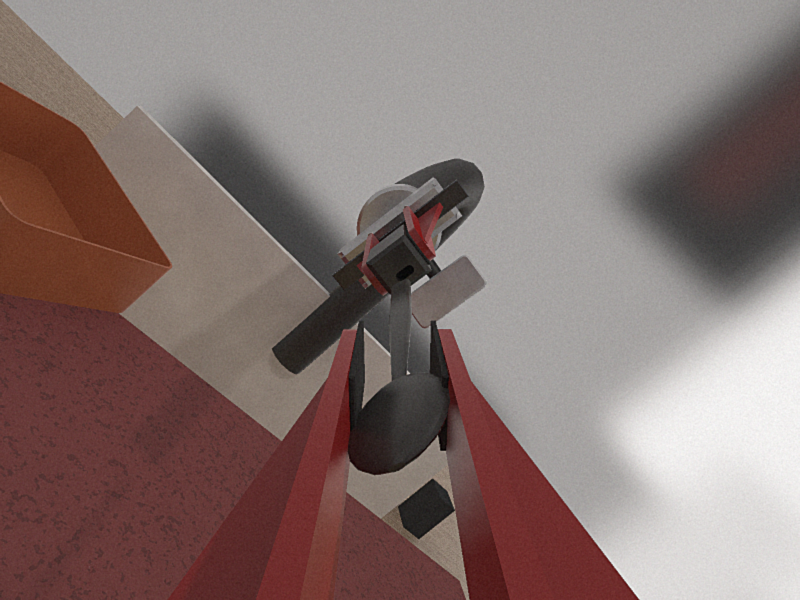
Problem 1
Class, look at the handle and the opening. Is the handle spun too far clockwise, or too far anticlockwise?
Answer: clockwise
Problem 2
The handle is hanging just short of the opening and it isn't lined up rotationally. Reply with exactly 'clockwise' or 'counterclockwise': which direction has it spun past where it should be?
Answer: clockwise
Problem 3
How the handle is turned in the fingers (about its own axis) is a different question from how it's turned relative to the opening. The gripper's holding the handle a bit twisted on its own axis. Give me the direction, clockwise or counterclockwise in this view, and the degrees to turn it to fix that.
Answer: Clockwise, 27.9°
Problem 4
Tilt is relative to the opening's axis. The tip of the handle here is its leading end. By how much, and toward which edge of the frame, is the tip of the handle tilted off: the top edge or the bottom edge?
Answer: 1.6° toward the top edge
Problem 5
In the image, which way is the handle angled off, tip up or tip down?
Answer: Tip up
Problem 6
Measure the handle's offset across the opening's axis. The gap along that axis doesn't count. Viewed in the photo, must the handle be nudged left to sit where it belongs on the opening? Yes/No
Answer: No
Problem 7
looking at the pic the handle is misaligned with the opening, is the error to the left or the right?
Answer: to the left
